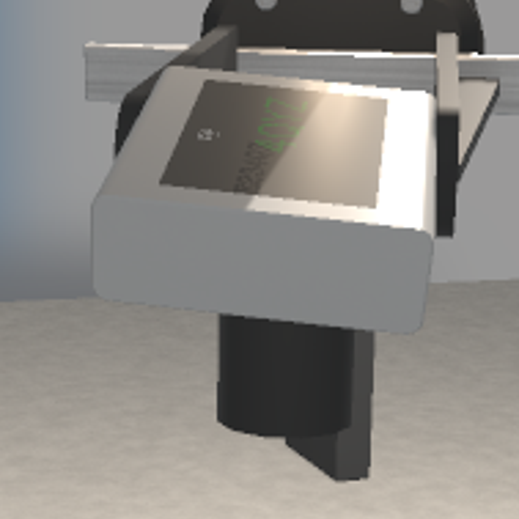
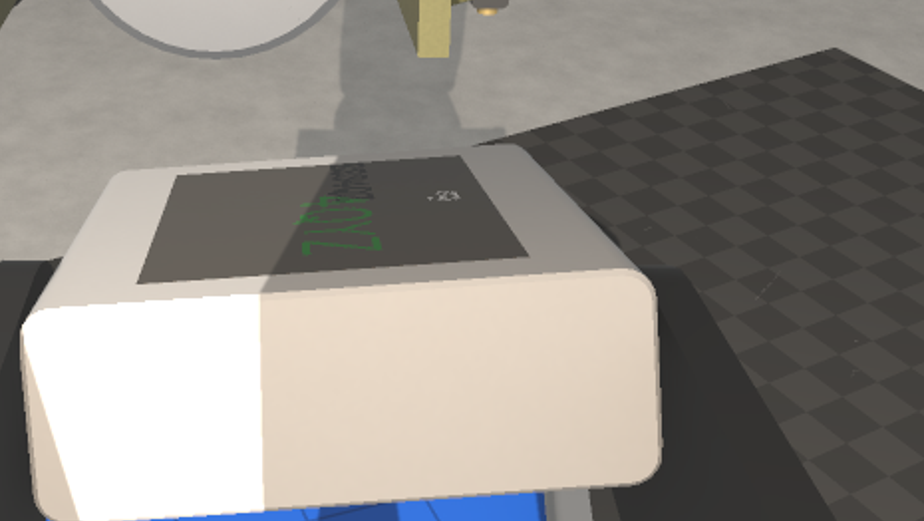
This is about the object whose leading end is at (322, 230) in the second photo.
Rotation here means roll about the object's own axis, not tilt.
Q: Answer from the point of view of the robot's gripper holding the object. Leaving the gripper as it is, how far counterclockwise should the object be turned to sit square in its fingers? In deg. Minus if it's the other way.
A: -5
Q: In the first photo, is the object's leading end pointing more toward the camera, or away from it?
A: Toward
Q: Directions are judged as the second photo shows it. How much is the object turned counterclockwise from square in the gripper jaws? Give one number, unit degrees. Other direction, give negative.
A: 5
